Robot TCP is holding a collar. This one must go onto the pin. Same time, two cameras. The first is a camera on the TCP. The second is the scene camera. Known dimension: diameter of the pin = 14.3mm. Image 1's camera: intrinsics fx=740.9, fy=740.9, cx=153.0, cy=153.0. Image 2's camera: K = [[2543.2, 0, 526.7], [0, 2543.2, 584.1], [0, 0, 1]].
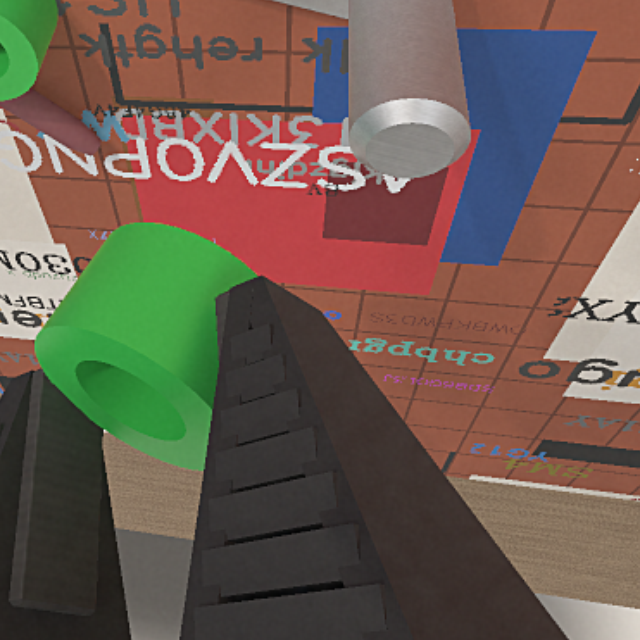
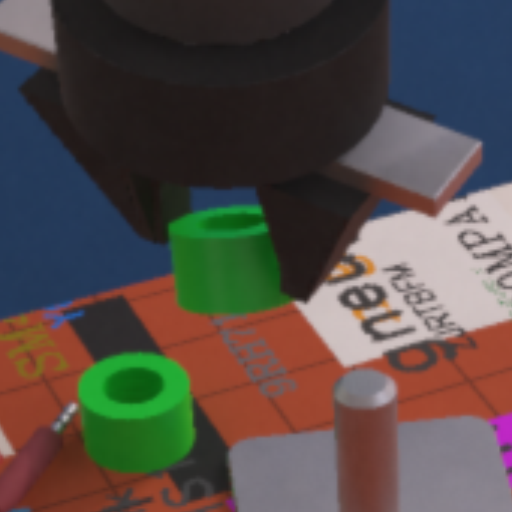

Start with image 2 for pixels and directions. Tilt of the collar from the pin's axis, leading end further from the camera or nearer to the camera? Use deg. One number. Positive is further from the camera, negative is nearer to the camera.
-19
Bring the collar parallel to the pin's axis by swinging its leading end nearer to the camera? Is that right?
No
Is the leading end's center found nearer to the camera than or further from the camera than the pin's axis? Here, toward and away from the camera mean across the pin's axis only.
Further
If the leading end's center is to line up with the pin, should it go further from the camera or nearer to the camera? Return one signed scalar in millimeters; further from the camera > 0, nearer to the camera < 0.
-18
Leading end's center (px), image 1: [192, 294]
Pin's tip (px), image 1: [409, 151]
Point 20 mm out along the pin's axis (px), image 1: [419, 296]
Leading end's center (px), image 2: [239, 297]
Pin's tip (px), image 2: [364, 382]
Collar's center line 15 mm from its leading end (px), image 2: [232, 232]
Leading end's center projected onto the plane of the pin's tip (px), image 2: [242, 341]
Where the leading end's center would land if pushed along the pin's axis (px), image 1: [203, 223]
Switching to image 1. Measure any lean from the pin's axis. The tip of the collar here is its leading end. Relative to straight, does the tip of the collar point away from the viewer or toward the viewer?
away
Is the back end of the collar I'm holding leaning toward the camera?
Yes.
